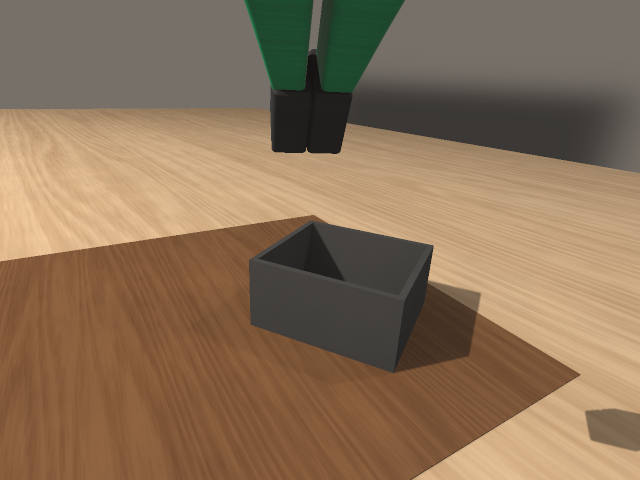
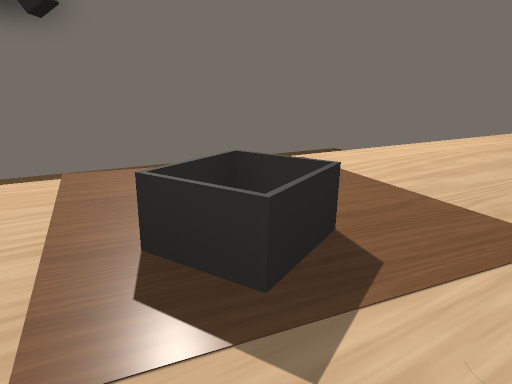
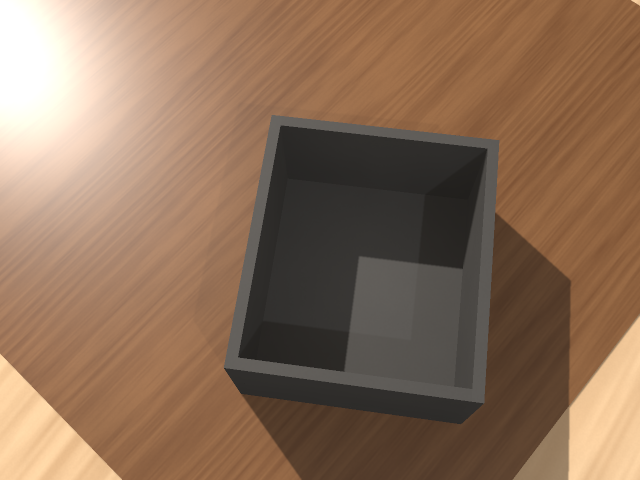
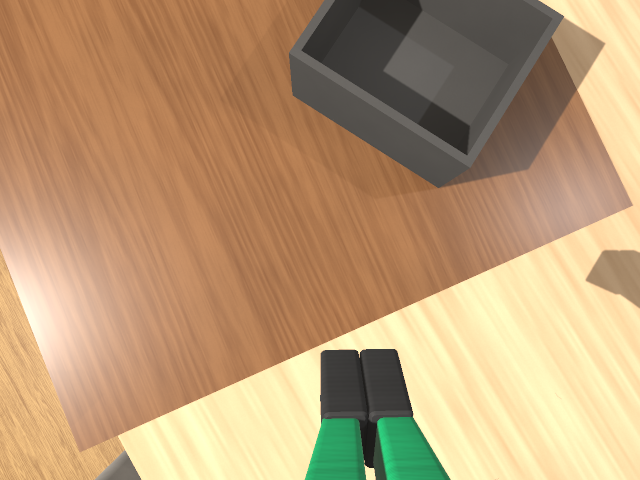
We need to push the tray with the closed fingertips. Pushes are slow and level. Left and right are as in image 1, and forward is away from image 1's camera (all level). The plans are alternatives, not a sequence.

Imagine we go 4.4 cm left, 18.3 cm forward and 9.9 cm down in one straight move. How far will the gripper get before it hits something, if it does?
All the way

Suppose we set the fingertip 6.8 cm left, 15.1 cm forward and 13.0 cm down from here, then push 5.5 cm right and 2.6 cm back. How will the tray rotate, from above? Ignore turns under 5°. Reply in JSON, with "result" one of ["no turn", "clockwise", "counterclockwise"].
{"result": "counterclockwise"}

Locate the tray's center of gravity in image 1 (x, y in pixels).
(344, 290)

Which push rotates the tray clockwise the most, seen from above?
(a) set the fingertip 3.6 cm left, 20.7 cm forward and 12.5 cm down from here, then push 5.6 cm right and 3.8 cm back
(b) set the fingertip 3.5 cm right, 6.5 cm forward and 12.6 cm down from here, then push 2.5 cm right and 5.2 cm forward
(a)

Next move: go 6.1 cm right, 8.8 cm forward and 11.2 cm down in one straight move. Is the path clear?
No

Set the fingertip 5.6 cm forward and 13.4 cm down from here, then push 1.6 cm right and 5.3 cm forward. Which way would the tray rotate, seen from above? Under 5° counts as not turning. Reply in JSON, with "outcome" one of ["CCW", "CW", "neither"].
{"outcome": "neither"}
